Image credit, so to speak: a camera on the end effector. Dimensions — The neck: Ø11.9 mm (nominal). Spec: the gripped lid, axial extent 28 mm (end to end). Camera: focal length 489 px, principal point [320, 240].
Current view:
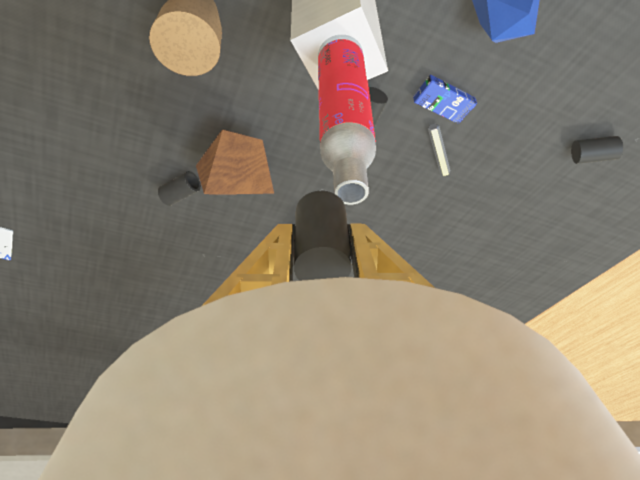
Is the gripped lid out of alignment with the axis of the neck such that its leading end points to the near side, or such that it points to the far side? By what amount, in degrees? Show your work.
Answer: Leading end at [320, 210]
20 mm back along its center line: [322, 250]
If it were straight, that would be at [322, 259]
The difference has a component of 7.8 px to the near side
At about 1.97 px/mm, that's 7.8 / 1.97 = 4.0 mm
Its tail end leans asin(4.0 / 20) = 12° that way, so its leading end points to the far side
=> 12 degrees to the far side
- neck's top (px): [351, 193]
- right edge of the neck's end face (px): [368, 192]
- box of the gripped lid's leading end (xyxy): [295, 190, 345, 230]
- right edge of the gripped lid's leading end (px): [345, 209]
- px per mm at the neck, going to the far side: 2.0
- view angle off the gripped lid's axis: 37 degrees
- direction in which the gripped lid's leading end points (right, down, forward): [-0.02, -0.64, 0.77]
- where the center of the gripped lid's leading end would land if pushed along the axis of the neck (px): [320, 193]
